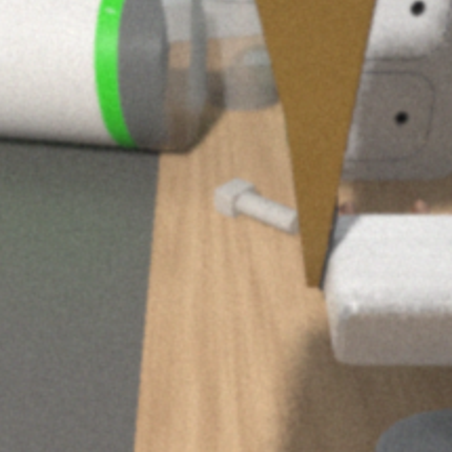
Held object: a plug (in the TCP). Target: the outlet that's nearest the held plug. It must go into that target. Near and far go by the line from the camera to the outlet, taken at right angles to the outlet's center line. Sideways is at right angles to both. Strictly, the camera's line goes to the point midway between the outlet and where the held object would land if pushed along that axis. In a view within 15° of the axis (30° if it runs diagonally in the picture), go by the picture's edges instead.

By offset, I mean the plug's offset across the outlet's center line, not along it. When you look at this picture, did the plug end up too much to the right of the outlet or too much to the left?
left

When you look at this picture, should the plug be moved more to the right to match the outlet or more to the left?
right
